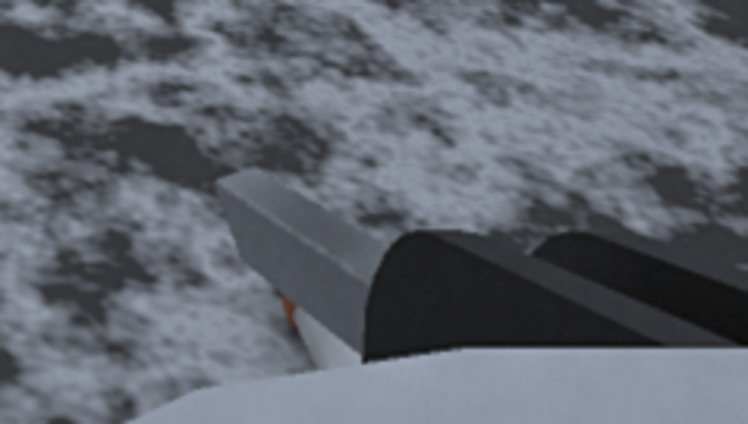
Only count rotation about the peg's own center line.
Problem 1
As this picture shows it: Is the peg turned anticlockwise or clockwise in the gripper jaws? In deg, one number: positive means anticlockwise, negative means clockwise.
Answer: +21

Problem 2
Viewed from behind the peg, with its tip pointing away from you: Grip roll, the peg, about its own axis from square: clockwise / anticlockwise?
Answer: Anticlockwise
